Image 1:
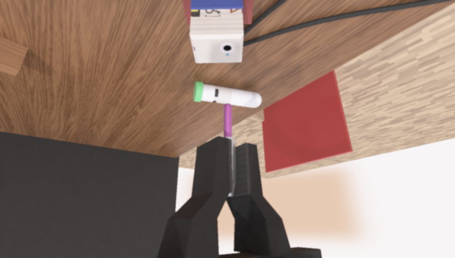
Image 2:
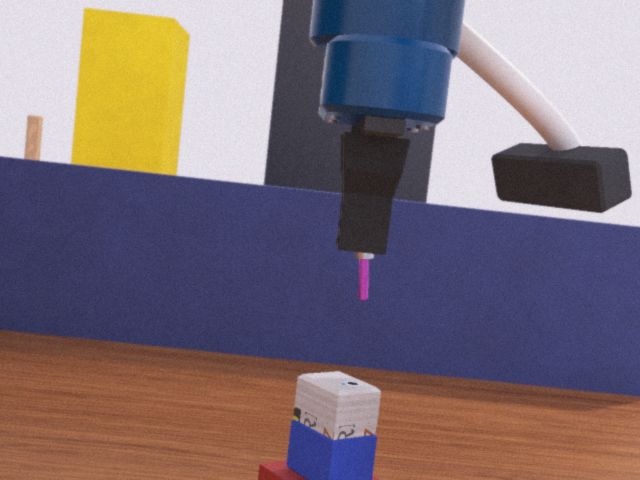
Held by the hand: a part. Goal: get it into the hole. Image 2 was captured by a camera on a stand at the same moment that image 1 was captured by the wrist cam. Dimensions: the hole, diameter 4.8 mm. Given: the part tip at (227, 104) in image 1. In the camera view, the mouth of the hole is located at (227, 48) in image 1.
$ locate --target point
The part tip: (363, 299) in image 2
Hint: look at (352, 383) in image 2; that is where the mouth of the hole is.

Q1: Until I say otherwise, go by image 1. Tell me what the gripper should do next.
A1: Tilt the part's back end 7 degrees to the near side, pivoting on its tip. Shift the part 0.06 cm to the far side. Then slide it straight in.
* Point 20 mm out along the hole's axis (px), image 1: (227, 77)
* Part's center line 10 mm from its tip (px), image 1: (227, 123)
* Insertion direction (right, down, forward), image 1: [-0.01, -0.92, 0.38]
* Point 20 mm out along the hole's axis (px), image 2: (358, 337)
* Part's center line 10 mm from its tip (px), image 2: (363, 276)
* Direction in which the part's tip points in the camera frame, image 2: [-0.01, 0.99, 0.15]
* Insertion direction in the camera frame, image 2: [-0.11, 0.99, 0.09]
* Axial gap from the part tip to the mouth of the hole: 3.66 cm
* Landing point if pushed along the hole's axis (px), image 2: (353, 383)
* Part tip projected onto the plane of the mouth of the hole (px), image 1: (227, 47)
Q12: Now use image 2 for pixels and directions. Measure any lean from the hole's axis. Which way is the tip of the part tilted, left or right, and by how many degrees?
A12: Right, 6 degrees
